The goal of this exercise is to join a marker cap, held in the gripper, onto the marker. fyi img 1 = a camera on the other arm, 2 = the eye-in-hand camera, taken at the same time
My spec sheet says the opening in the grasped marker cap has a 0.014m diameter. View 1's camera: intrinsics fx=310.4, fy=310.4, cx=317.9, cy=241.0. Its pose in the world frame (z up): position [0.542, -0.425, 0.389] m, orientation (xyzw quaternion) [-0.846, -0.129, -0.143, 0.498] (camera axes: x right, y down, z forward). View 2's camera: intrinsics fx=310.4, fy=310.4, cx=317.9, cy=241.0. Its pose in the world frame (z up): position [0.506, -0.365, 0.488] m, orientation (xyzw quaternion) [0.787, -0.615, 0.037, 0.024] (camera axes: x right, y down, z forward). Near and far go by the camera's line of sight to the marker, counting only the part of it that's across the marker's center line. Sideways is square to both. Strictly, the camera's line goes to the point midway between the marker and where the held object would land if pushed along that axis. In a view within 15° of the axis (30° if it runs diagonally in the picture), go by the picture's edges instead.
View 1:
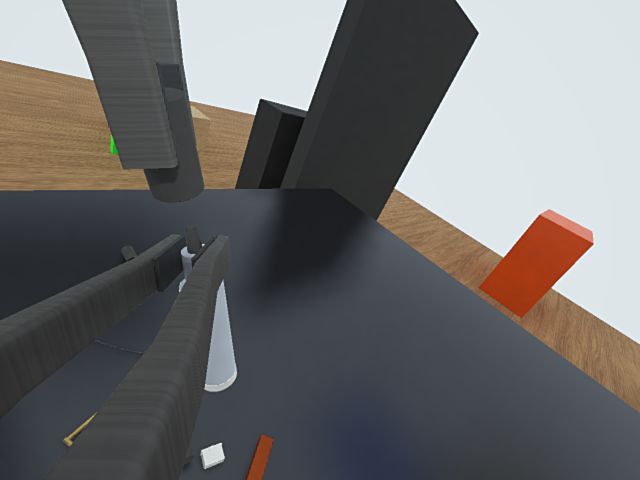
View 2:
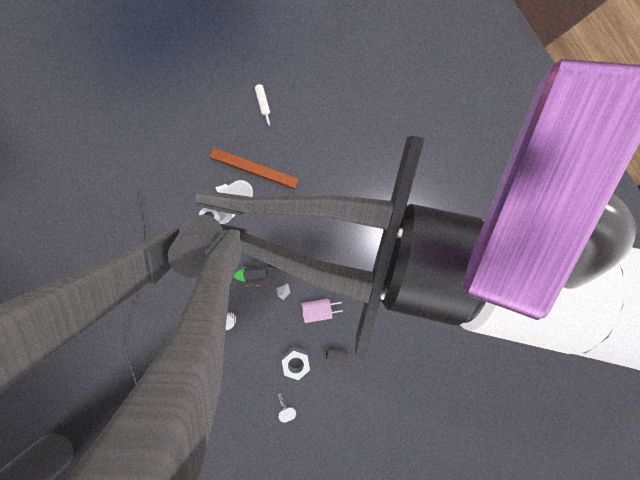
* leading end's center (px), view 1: (178,189)
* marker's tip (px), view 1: (190,226)
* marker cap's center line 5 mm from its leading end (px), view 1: (175,176)
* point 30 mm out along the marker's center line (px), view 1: (176,150)
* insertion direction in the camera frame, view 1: [-0.03, 0.88, 0.47]
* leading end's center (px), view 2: (203,232)
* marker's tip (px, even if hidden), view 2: (202,222)
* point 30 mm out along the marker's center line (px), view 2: (178,240)
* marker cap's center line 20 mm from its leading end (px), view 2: (197,247)
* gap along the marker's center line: 1.79 cm
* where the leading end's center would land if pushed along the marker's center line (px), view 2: (215,222)
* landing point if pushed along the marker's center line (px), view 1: (187,234)
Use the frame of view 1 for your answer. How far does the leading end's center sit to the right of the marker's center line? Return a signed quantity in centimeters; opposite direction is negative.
-0.18
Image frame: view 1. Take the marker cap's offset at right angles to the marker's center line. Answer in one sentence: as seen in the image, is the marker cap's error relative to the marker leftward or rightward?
Its error is leftward.
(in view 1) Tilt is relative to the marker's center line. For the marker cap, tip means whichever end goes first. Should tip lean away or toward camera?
toward
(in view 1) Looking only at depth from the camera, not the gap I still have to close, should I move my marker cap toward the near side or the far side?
Toward the far side.
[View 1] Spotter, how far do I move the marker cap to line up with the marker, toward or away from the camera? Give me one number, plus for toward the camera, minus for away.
-6.9 mm
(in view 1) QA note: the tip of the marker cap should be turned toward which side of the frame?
Left
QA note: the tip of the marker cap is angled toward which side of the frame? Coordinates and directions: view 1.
Right
